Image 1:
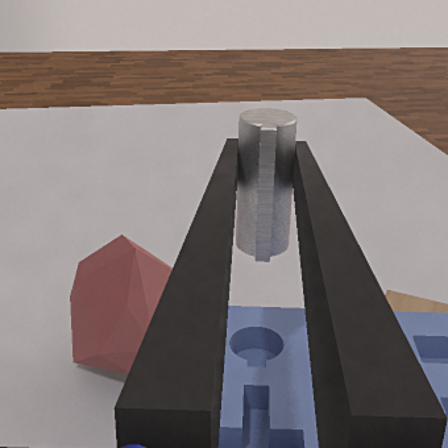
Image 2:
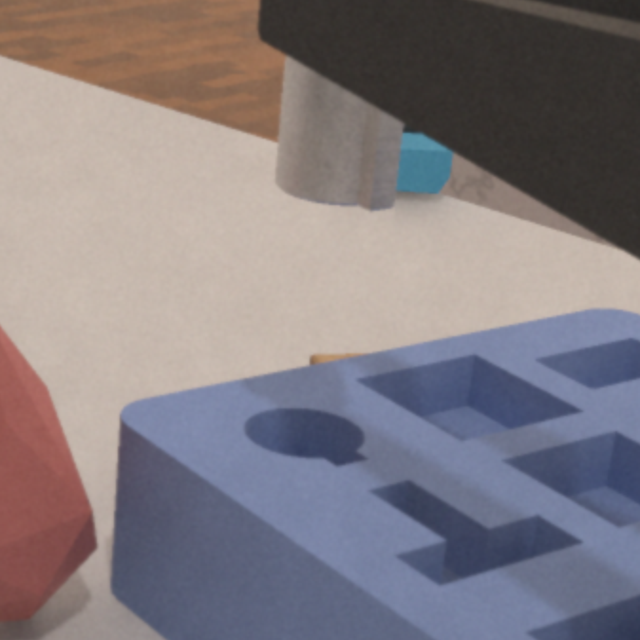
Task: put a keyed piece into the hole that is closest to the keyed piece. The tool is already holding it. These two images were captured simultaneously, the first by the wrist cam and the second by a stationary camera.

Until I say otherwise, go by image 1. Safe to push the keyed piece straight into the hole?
Yes. It's lined up and straight, so push it straight in.
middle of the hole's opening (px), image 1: [256, 343]
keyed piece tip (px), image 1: [262, 244]
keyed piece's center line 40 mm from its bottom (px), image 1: [267, 126]
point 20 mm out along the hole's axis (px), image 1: [258, 294]
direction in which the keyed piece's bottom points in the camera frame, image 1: [-0.04, 0.92, 0.38]
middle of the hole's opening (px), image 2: [304, 432]
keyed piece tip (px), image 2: [332, 188]
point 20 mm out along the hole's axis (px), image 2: [316, 312]
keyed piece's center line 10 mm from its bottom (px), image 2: [339, 122]
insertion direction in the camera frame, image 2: [-0.09, 0.91, 0.41]
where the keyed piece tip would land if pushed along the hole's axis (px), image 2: [307, 433]
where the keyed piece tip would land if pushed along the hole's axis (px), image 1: [257, 344]
